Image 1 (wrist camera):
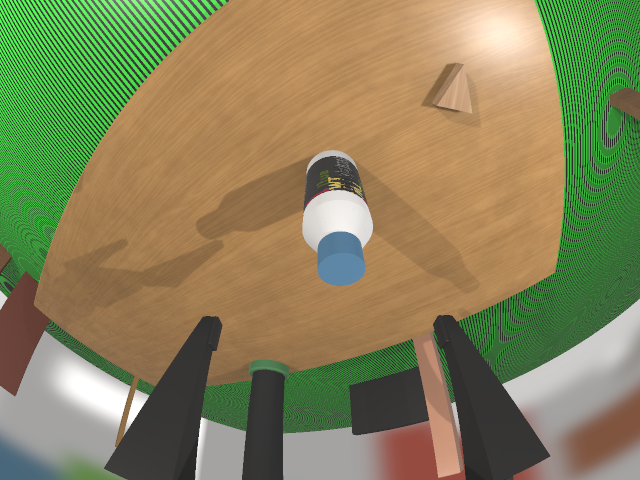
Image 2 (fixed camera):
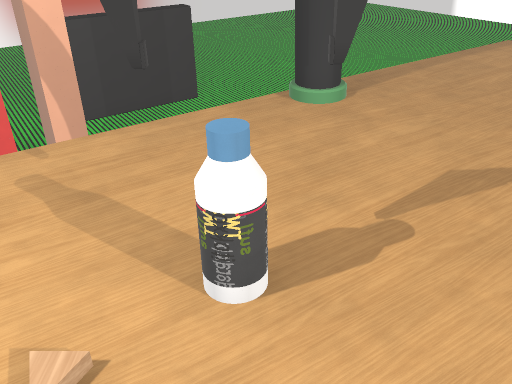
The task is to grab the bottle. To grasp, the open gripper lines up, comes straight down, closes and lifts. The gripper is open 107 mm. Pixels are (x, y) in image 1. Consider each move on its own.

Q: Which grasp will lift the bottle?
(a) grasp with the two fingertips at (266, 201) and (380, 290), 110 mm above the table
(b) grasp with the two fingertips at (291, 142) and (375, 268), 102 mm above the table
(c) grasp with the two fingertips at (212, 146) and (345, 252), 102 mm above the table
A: (a)
